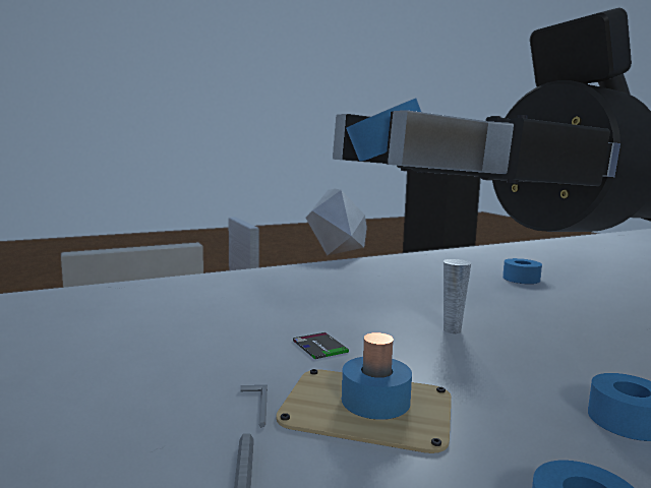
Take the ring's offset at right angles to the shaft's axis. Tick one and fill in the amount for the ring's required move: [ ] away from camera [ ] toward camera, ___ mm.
Toward camera, 5.6 mm
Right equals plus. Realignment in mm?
-3.1 mm
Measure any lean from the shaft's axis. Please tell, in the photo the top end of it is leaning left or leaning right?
left
